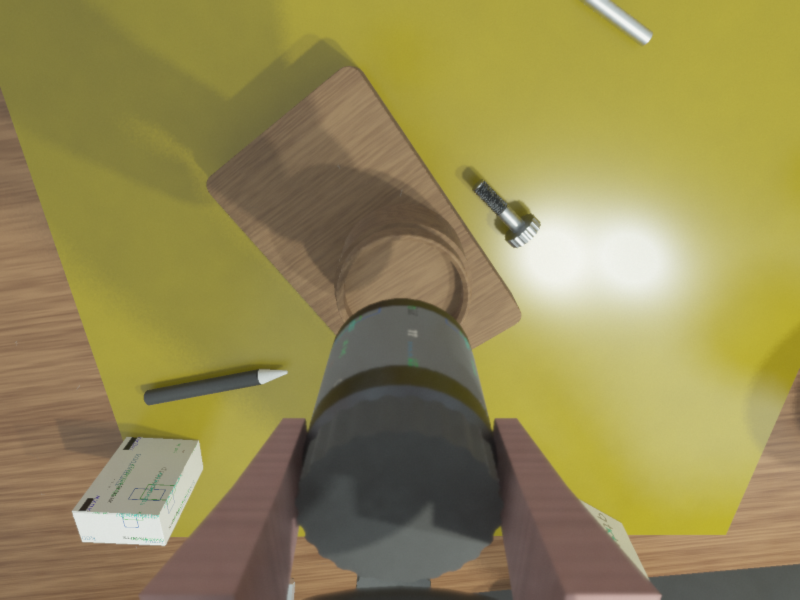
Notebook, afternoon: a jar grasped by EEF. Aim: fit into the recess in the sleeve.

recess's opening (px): [403, 299]
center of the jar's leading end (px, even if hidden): [401, 359]
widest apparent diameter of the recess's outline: 121 px
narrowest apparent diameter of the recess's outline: 108 px
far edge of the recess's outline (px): [403, 350]
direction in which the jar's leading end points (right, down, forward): [0.01, -0.41, 0.91]
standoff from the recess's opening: 45 mm
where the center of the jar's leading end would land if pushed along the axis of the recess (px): [401, 302]
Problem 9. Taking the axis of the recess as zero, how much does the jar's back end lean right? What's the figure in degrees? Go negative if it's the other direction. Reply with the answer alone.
-1
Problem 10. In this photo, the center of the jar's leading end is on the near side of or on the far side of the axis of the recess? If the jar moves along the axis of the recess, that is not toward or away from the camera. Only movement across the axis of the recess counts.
far side
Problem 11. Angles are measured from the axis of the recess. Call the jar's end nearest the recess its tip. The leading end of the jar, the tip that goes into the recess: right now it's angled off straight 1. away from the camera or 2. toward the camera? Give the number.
1
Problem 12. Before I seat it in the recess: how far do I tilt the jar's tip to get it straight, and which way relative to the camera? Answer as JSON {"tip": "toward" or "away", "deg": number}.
{"tip": "toward", "deg": 2}
